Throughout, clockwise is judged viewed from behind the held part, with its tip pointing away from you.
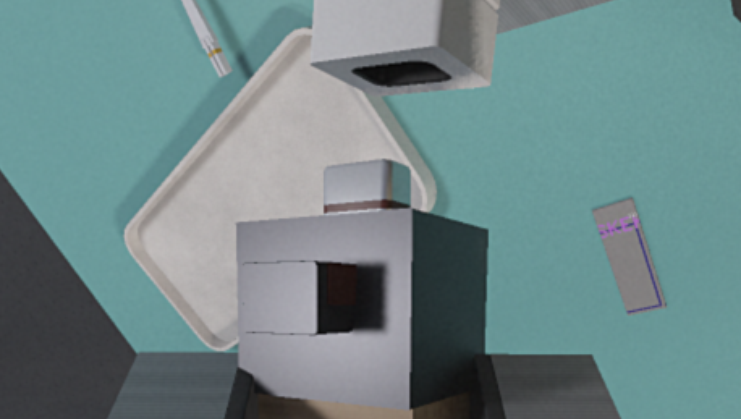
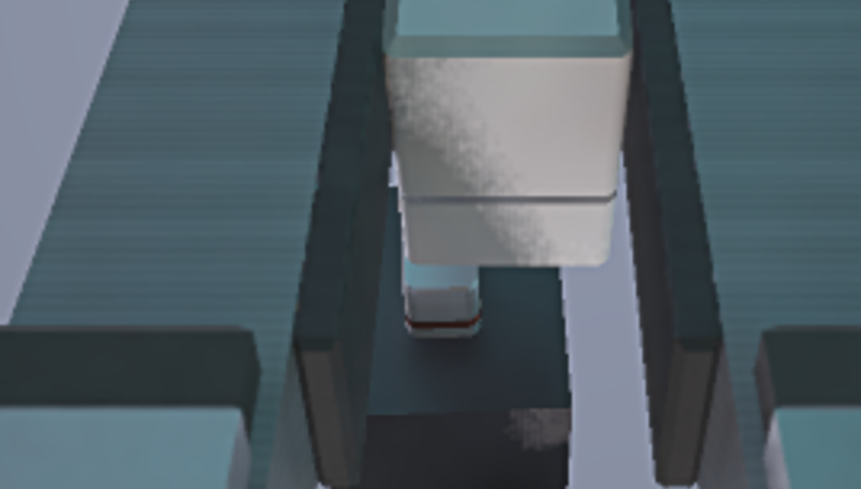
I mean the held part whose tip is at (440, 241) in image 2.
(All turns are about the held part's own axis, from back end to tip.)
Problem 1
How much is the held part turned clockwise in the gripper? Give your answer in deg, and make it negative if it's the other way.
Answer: -32
